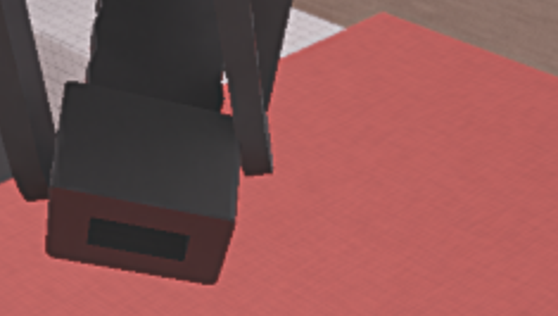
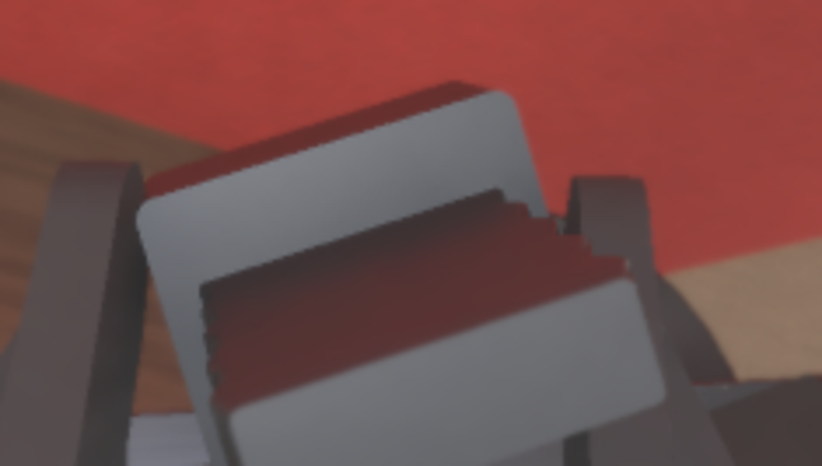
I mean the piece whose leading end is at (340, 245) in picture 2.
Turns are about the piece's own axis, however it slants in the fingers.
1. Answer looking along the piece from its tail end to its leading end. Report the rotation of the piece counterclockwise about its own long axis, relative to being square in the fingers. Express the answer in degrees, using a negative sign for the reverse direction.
19
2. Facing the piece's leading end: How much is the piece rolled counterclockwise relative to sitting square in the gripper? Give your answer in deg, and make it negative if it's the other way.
-19
